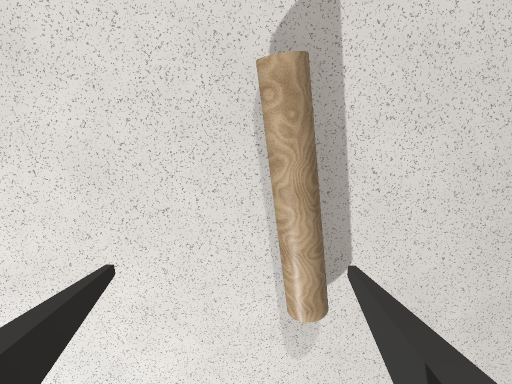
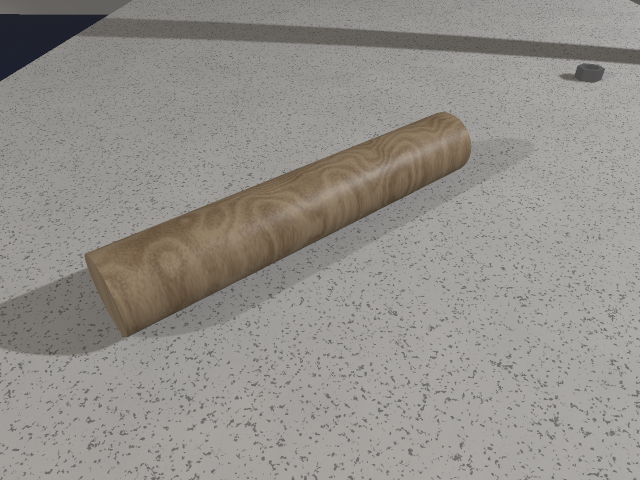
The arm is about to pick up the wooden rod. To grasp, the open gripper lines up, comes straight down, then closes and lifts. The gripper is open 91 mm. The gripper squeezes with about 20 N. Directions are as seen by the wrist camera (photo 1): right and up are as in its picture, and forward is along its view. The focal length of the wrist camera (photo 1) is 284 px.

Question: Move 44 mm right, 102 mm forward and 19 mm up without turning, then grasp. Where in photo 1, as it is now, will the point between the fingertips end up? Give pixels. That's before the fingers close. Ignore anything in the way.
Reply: (301, 206)

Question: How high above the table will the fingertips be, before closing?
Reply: 34 mm

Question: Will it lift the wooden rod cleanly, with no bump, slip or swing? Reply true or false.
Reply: false

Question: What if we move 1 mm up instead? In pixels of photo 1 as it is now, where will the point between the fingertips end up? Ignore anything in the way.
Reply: (231, 266)

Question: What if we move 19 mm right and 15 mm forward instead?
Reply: (276, 260)

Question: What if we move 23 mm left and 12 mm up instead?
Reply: (172, 238)

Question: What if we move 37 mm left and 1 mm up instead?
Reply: (135, 267)
